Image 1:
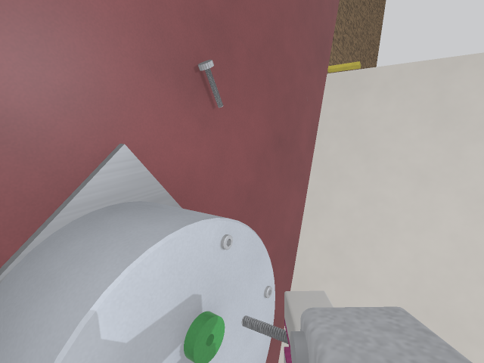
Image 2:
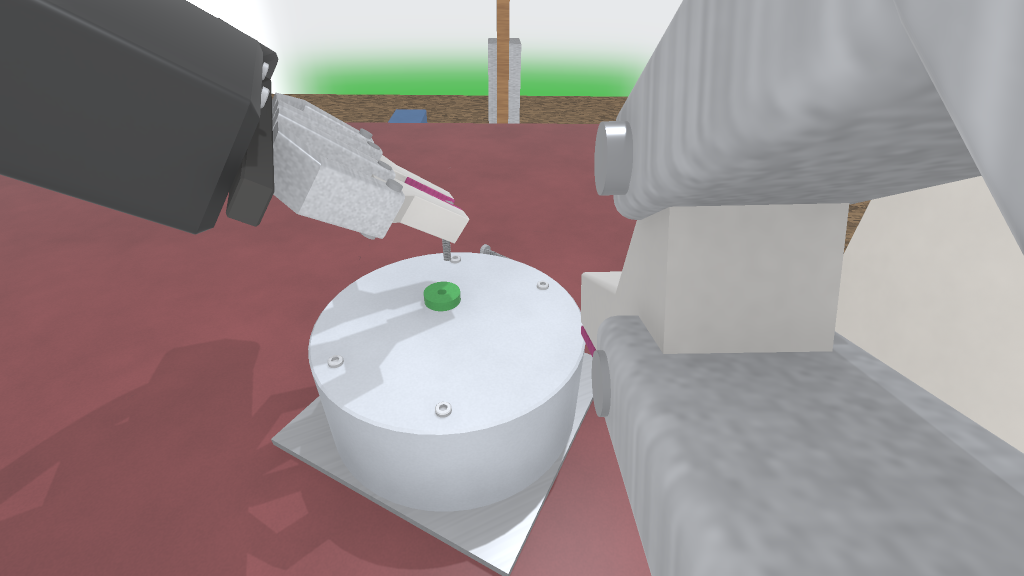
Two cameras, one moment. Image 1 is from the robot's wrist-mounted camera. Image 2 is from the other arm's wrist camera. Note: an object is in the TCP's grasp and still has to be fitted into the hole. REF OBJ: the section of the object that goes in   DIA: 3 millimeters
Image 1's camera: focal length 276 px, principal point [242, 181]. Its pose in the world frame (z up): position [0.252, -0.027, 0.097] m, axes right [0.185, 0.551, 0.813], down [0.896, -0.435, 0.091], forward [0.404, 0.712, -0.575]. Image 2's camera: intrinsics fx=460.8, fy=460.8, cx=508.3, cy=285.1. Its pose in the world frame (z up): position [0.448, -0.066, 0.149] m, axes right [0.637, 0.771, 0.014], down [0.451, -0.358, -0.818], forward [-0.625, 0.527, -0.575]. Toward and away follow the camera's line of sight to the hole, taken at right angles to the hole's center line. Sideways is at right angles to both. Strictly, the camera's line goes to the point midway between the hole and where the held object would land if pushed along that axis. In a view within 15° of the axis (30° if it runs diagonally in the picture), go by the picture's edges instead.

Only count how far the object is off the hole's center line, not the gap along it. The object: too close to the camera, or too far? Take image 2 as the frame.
Too far

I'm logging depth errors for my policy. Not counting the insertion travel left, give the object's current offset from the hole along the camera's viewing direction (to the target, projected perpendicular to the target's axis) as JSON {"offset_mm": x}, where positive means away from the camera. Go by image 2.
{"offset_mm": 8.2}

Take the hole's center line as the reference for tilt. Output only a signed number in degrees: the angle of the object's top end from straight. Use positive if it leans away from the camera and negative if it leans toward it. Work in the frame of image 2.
3.8

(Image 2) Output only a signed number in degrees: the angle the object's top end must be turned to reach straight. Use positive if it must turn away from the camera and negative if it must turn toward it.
-3.8
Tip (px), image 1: [244, 320]
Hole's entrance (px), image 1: [210, 340]
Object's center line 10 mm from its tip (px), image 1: [275, 332]
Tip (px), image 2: [447, 259]
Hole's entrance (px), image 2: [441, 291]
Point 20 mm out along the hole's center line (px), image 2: [437, 245]
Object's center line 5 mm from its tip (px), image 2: [446, 247]
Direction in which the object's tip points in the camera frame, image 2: [0.00, 0.85, 0.52]
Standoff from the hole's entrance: 9.0 mm
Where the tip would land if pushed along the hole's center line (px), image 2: [448, 279]
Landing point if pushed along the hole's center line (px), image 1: [220, 309]
